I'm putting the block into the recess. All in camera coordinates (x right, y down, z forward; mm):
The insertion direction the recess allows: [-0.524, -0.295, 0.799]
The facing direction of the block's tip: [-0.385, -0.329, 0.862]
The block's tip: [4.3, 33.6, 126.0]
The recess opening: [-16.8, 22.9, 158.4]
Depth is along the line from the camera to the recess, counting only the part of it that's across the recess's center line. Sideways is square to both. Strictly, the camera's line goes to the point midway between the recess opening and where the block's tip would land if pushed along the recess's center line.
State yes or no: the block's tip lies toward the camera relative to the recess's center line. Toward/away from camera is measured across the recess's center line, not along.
yes

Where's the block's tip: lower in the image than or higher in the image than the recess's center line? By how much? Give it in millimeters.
0.8 mm higher

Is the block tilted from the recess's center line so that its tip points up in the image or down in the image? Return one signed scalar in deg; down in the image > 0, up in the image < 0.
-7.4

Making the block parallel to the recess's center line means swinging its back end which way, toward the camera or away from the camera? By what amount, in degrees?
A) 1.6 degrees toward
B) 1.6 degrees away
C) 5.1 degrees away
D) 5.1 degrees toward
C
